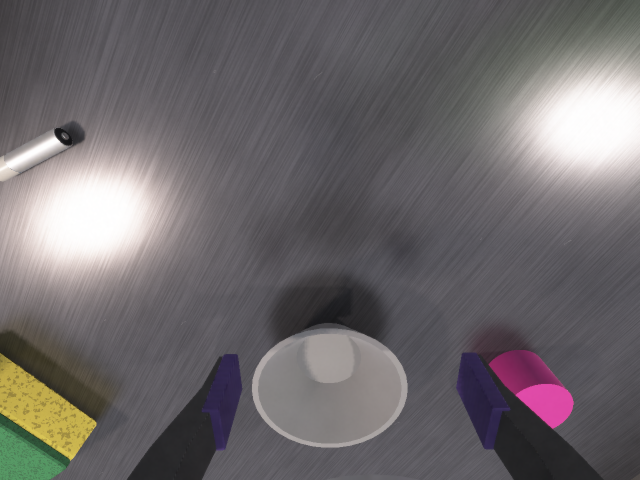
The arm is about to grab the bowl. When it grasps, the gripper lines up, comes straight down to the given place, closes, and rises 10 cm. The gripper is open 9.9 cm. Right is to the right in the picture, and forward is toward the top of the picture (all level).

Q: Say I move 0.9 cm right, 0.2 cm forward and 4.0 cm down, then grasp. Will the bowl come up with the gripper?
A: No.

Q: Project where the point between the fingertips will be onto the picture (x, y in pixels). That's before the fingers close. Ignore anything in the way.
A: (360, 317)
